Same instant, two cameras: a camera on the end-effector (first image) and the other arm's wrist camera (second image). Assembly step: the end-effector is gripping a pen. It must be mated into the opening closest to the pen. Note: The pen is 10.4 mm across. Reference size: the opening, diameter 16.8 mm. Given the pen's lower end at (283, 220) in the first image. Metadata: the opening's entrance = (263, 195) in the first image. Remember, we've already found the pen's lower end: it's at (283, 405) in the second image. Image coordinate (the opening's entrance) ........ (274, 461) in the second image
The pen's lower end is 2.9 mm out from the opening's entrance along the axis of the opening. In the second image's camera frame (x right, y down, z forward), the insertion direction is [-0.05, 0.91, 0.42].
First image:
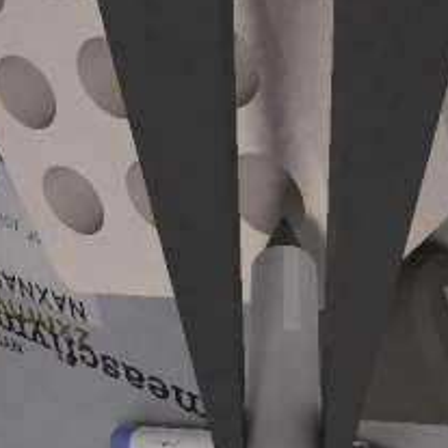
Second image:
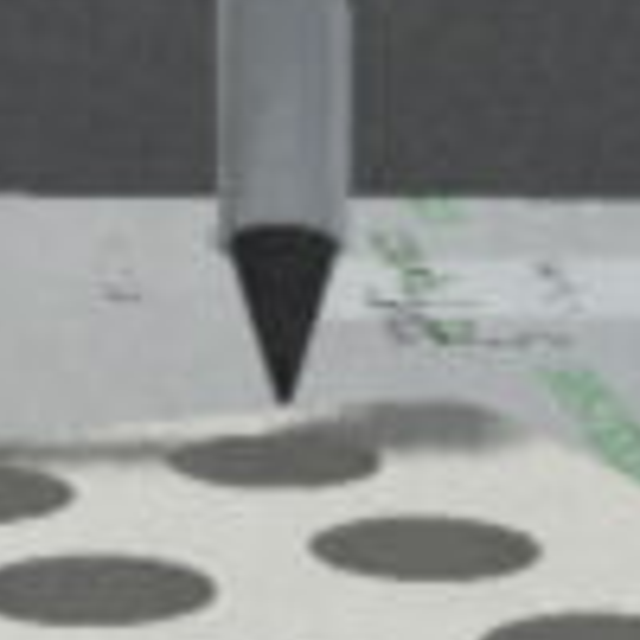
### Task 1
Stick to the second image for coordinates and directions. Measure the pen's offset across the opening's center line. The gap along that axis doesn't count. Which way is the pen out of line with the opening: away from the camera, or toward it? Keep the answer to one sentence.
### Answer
It is out of line away from the camera.
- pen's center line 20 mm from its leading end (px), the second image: (282, 166)
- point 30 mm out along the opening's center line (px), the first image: (153, 285)
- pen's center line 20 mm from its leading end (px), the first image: (283, 297)
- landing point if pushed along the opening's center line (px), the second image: (284, 441)

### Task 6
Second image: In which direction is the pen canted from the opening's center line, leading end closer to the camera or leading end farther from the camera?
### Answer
closer

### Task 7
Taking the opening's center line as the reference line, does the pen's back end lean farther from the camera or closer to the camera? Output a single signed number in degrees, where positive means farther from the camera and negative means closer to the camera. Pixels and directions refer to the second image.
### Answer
34
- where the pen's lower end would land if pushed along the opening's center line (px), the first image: (293, 212)

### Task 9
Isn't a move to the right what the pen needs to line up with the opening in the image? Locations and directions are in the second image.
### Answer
No

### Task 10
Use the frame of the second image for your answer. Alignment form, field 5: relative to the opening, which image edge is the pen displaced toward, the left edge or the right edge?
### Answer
Right edge
